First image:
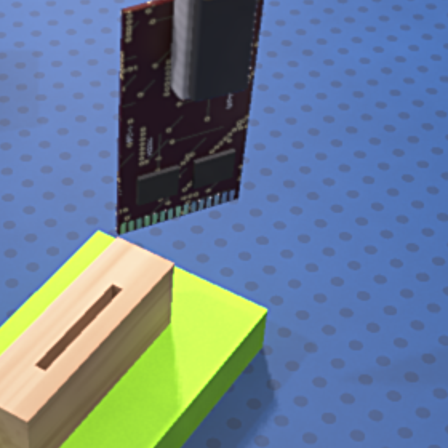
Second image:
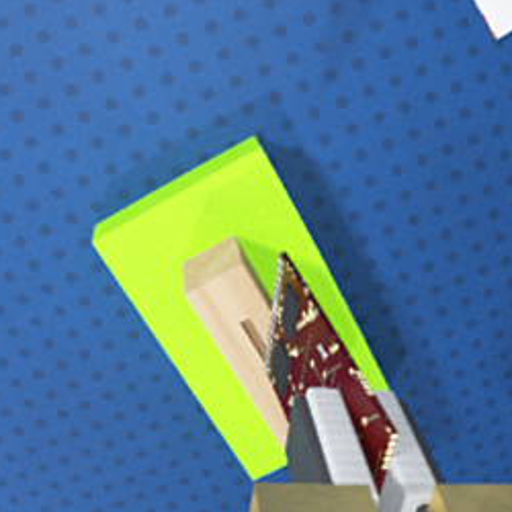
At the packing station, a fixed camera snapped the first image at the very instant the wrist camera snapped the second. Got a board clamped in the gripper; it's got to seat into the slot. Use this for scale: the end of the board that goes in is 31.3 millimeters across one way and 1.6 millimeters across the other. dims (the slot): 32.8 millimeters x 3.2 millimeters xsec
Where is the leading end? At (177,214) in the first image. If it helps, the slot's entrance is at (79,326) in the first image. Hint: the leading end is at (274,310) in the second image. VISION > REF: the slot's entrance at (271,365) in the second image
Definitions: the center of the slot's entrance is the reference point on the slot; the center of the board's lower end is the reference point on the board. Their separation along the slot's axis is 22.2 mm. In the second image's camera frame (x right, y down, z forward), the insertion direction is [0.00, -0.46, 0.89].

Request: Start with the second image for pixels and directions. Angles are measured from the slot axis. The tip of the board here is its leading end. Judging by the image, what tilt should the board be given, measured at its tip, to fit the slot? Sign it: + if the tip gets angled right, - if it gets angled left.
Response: 6°
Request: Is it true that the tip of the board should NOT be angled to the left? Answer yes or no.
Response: yes
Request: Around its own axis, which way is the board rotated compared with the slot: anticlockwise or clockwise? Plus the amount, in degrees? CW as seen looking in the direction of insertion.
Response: 34° clockwise
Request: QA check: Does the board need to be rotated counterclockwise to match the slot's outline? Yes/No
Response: Yes
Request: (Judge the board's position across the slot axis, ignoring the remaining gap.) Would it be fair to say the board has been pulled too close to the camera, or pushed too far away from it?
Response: pulled
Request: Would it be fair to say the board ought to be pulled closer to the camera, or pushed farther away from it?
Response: pushed
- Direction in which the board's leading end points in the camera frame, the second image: [-0.12, -0.50, 0.85]
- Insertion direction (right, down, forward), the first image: [0.00, 0.72, 0.69]
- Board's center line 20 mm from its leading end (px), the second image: (297,355)
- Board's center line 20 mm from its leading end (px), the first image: (182,157)
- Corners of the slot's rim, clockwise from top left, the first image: (112,283), (123,289), (45,371), (34,365)
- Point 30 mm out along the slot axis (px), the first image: (79,235)
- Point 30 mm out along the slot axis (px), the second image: (287,426)
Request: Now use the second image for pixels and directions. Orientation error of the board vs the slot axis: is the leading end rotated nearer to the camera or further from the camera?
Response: Nearer
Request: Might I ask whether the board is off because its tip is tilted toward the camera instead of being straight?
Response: Yes
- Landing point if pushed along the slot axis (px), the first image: (173,281)
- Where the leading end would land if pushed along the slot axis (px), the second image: (262,273)
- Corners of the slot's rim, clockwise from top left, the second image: (239,322), (249,317), (302,405), (292,410)
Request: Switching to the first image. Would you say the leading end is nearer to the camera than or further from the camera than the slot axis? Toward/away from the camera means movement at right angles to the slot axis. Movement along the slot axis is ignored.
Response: Further
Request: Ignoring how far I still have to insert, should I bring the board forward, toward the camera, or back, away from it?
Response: I should bring it forward.
